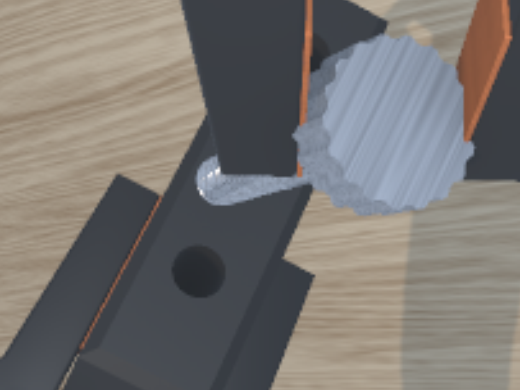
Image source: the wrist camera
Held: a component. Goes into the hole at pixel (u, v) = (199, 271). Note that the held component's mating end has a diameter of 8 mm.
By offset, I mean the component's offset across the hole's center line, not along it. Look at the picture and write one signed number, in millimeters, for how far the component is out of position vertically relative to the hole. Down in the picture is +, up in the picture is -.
-11.3 mm
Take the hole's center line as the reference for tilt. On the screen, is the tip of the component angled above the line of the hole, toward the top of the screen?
Yes
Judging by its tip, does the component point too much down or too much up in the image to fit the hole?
up
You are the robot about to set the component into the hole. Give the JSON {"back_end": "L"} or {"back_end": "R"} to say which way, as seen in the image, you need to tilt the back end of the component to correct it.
{"back_end": "L"}
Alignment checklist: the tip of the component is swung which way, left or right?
left
